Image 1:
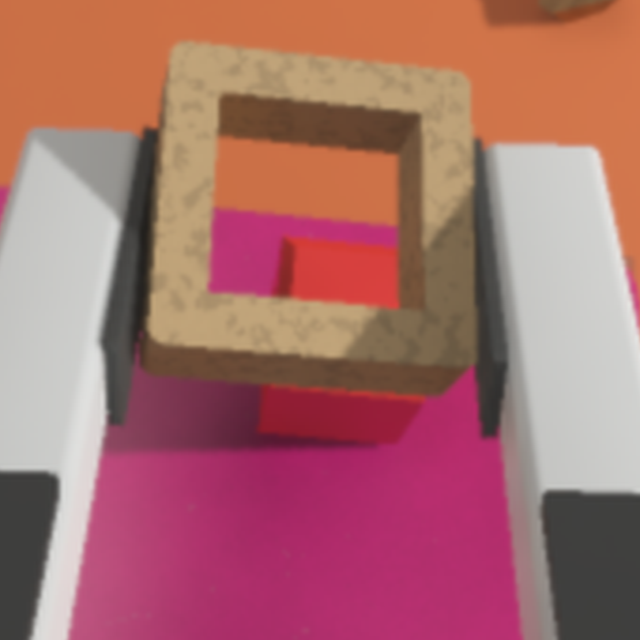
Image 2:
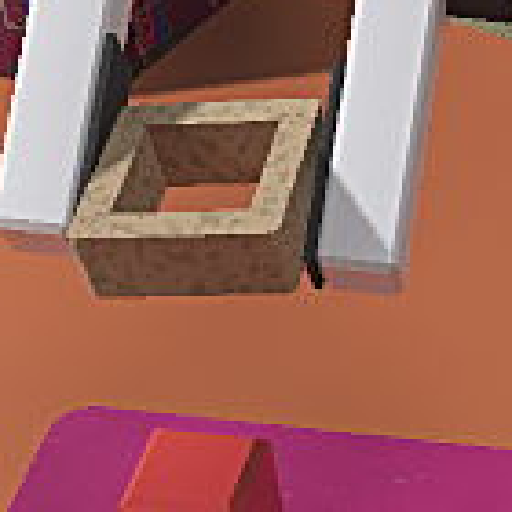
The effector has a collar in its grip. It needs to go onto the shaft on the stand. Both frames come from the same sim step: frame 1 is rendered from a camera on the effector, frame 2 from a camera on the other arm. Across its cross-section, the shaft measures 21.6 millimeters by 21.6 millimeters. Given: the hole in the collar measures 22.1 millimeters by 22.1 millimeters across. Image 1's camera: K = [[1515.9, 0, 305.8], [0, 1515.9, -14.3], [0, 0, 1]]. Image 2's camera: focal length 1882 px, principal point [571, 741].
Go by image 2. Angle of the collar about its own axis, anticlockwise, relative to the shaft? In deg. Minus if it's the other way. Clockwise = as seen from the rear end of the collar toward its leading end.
3
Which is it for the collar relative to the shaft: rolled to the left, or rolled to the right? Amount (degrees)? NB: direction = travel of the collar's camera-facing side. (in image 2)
right, 3°
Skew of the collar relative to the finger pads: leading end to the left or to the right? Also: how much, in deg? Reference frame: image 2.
right, 10°
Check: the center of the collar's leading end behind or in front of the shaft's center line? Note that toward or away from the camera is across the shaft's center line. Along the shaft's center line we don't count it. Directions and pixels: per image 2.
behind
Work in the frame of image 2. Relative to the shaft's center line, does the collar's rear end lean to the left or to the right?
left
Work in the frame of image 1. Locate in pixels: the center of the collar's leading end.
[299, 237]
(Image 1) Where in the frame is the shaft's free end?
[353, 312]
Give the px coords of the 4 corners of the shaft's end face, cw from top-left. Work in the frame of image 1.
[295, 245], [418, 258], [413, 382], [285, 369]
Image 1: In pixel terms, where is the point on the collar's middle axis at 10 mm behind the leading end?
[316, 203]
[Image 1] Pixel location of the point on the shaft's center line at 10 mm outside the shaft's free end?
[361, 292]
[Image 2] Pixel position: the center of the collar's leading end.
[216, 228]
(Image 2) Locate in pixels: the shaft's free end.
[193, 466]
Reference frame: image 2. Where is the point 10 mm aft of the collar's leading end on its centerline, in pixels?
[199, 175]
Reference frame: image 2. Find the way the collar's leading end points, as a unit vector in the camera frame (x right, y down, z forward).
[0.12, 0.60, 0.79]
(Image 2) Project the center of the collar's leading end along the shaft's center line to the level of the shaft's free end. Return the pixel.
[259, 451]
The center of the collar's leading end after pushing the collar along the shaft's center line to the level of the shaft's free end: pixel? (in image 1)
[275, 344]
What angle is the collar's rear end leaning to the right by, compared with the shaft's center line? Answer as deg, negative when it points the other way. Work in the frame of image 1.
5
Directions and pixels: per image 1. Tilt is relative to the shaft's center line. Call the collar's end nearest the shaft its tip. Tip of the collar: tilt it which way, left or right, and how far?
5° to the right
